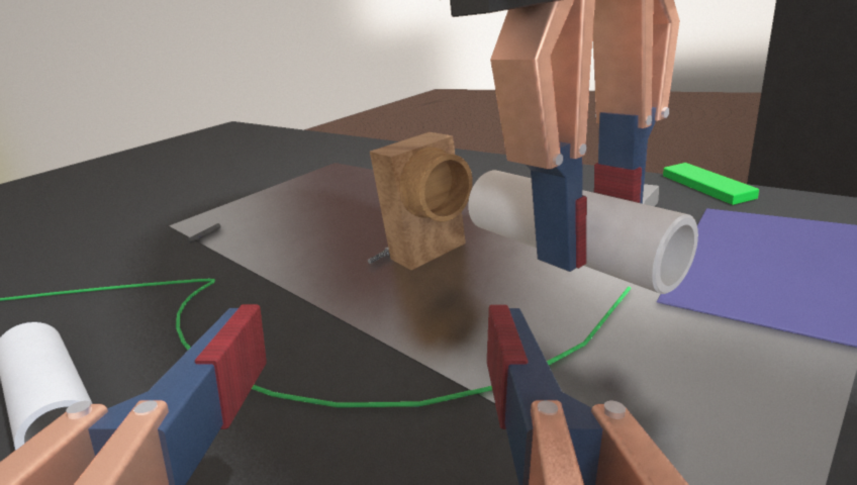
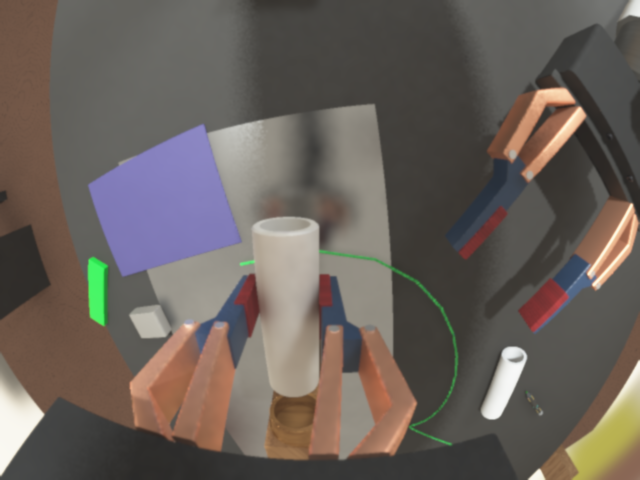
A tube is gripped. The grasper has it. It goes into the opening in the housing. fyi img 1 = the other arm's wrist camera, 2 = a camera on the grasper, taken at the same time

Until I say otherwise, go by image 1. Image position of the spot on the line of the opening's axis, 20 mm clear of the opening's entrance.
(467, 194)
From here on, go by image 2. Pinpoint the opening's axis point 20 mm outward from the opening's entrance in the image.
(295, 395)
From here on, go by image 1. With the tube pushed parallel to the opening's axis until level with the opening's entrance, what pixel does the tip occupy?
(447, 187)
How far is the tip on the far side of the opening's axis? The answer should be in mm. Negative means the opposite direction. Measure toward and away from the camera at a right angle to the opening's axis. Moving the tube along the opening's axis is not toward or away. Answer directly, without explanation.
-0.4
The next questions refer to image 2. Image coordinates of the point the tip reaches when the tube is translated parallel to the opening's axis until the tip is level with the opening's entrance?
(296, 410)
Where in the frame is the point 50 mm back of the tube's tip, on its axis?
(290, 325)
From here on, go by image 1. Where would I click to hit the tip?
(490, 199)
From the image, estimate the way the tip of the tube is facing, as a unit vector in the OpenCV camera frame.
[-0.61, -0.27, 0.75]
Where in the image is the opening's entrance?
(447, 188)
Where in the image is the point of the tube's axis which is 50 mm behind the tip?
(556, 219)
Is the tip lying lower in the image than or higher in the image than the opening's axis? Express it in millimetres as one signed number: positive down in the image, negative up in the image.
-1.0
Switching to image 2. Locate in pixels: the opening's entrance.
(297, 409)
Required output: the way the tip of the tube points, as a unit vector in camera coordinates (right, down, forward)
[0.00, 0.95, 0.31]
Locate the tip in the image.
(294, 378)
